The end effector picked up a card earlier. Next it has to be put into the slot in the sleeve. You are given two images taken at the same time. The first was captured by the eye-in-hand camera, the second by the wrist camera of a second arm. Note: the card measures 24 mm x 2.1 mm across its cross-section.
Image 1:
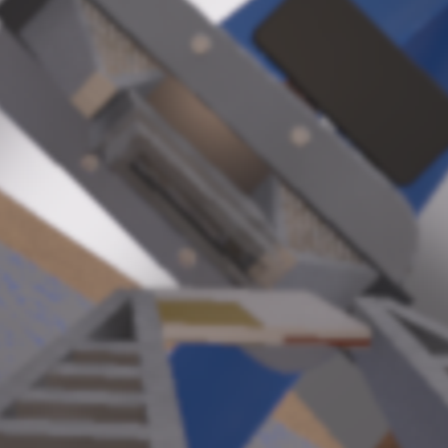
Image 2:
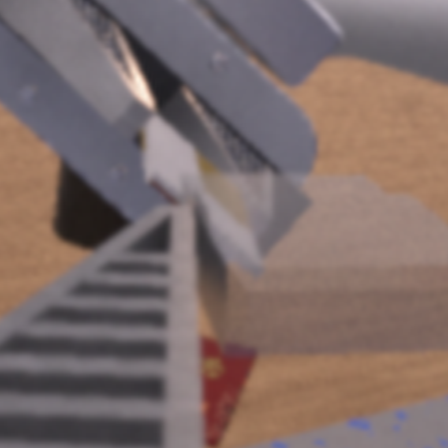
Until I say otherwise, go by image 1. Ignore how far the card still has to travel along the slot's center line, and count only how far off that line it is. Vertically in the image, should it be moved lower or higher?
Higher
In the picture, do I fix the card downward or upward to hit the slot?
Fix it upward in the picture.
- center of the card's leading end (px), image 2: (206,226)
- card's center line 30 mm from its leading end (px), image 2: (189,155)
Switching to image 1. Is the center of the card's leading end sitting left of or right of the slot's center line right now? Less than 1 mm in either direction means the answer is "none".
right
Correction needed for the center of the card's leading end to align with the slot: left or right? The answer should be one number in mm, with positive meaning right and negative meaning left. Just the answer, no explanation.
-3.4
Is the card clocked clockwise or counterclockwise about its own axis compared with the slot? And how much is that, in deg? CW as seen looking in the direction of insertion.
counterclockwise, 41 degrees
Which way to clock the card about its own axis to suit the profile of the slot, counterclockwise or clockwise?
clockwise
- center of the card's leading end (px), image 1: (223,296)
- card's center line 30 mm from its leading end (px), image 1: (263,332)
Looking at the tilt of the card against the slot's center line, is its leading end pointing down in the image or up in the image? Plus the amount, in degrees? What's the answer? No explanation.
down, 8 degrees
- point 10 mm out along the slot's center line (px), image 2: (258,178)
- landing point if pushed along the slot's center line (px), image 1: (221,292)
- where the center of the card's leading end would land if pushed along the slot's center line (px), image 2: (208,231)
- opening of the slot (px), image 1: (197,217)
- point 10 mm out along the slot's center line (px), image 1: (204,233)
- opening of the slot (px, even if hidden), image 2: (272,196)
